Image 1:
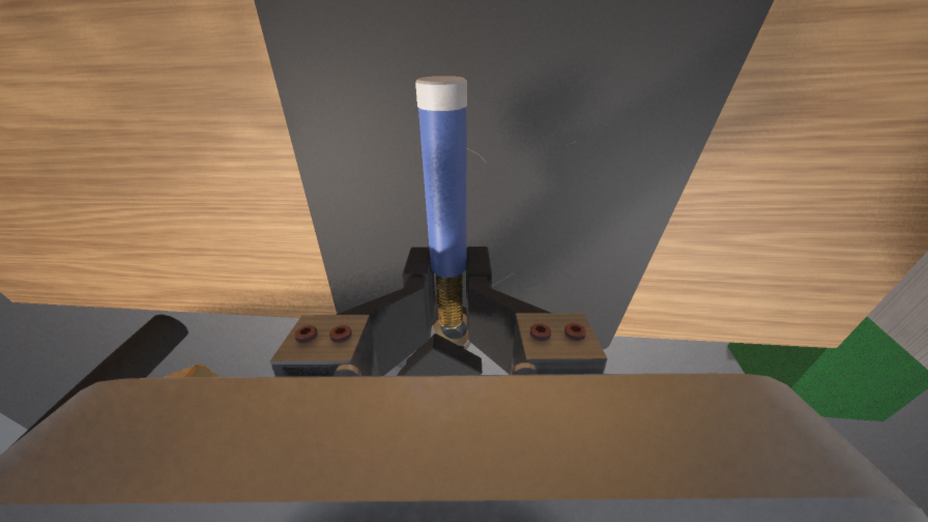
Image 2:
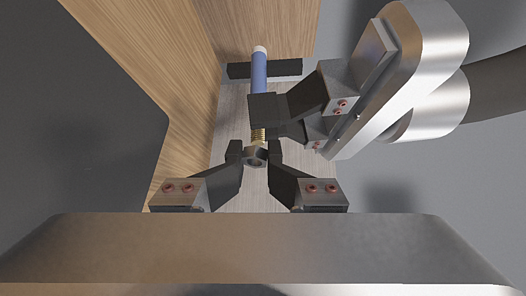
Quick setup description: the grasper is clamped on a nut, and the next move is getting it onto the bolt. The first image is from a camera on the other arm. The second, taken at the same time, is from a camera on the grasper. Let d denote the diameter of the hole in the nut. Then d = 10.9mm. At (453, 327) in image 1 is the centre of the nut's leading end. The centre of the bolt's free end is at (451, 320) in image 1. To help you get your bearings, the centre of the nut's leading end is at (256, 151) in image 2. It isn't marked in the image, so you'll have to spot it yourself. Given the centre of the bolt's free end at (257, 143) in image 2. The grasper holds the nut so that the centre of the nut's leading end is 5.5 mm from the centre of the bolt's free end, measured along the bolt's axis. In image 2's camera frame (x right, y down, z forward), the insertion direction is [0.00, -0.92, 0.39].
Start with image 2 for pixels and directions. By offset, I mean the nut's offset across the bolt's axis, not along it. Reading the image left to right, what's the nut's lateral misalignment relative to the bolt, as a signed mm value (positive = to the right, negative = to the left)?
-0.9 mm
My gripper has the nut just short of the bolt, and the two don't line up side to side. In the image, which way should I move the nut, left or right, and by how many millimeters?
Right, 0.9 mm
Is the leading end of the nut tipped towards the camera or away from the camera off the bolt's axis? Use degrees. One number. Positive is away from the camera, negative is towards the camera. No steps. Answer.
8
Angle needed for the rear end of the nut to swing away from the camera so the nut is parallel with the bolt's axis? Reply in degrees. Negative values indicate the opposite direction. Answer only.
8
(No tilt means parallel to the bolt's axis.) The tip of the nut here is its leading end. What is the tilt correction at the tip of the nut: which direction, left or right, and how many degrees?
Left, 9°
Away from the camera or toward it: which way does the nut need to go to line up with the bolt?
toward
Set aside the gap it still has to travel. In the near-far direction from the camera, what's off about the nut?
It's too far from the camera.
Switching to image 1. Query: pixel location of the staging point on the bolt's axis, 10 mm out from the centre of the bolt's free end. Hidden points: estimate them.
(451, 337)
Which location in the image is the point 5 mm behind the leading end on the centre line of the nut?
(452, 334)
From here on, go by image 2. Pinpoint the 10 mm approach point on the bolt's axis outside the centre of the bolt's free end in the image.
(257, 157)
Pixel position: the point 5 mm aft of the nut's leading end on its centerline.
(254, 158)
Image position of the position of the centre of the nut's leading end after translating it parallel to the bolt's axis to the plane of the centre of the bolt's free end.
(256, 144)
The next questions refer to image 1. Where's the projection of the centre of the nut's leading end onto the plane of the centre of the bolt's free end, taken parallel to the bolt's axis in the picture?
(453, 318)
